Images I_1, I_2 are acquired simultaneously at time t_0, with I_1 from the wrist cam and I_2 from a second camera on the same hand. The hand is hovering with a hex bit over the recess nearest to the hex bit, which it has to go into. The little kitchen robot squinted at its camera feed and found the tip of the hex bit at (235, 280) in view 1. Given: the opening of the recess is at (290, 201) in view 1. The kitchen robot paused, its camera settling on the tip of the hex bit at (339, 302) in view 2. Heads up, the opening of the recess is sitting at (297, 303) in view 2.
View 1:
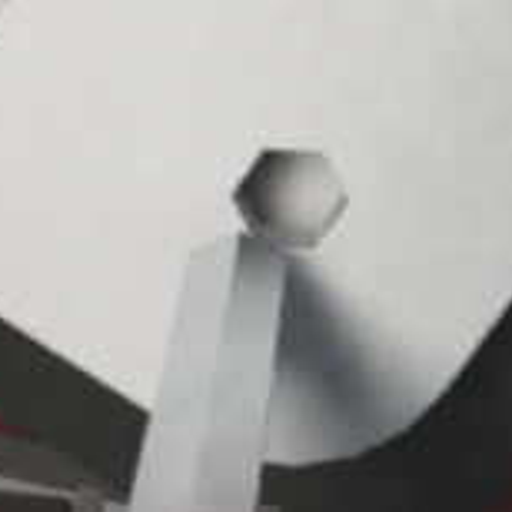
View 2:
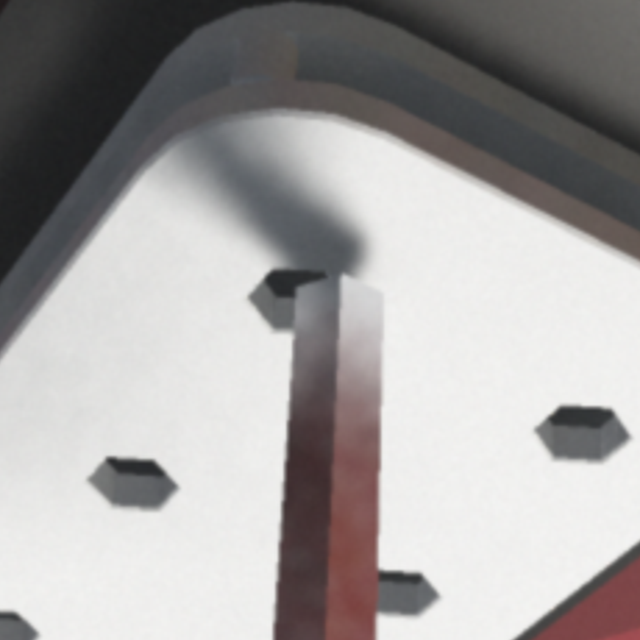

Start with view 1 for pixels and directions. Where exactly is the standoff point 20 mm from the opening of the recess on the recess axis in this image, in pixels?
(287, 322)

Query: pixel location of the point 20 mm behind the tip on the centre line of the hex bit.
(212, 408)

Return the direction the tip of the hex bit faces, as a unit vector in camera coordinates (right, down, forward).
[0.08, -0.16, 0.98]

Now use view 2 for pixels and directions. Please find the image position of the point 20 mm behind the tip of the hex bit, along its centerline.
(329, 510)

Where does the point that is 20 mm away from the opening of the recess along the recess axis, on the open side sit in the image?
(274, 498)

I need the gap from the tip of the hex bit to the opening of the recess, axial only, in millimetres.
4.0 mm

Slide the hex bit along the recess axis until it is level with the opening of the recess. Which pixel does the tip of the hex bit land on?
(342, 267)

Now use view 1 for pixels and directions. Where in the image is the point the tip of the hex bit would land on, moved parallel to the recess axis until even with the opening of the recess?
(237, 257)

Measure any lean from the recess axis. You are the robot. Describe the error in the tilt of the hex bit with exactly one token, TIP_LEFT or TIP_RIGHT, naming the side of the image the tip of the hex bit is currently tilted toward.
TIP_RIGHT

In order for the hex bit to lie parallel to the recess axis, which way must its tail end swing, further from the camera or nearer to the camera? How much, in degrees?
Further, 1.2°

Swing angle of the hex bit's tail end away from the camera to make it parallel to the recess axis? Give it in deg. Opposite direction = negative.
1.2

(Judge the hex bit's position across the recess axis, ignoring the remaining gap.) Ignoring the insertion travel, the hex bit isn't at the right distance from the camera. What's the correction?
Bring it closer to the camera.

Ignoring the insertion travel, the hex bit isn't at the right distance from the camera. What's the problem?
It's too far from the camera.
